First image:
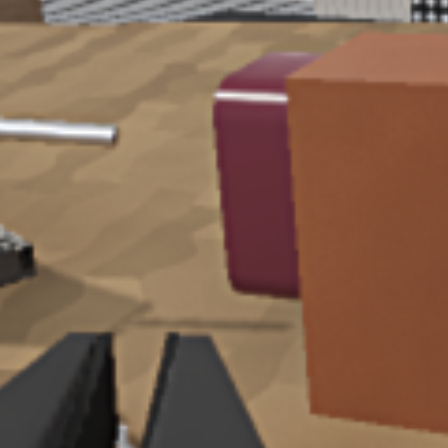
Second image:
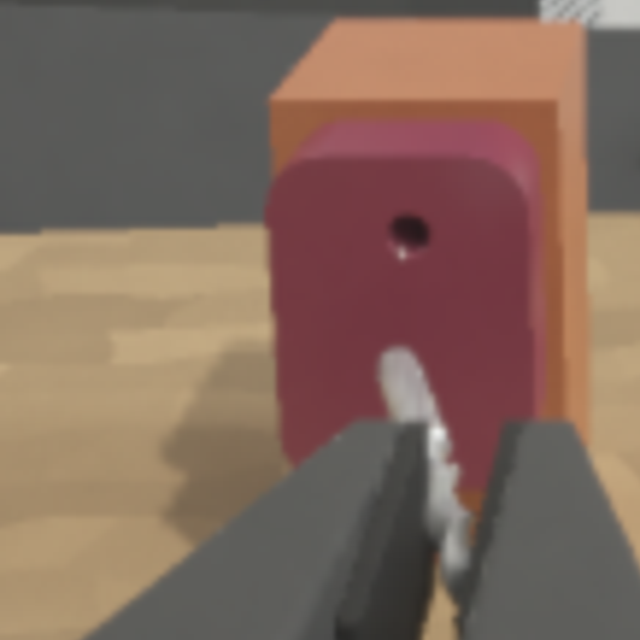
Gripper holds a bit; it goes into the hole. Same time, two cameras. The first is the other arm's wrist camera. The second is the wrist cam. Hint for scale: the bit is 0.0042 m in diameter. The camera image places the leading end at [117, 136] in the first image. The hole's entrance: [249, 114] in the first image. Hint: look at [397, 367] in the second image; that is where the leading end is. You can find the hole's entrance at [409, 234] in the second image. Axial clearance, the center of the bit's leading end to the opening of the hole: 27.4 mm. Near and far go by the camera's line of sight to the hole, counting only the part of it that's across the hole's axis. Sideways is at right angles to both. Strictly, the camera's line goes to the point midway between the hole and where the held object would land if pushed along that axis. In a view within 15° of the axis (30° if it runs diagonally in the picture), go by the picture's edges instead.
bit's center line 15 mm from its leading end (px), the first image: [44, 131]
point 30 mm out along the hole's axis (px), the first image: [111, 107]
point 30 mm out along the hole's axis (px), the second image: [364, 332]
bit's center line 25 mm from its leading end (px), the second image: [426, 450]
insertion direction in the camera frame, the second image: [0.00, -0.27, 0.96]
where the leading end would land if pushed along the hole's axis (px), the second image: [434, 274]
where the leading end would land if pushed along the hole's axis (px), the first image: [245, 145]

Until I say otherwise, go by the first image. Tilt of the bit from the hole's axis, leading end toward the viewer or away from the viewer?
away

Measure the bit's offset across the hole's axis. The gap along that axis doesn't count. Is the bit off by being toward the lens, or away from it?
Toward the lens, 1 mm.

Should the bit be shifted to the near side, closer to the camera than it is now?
No
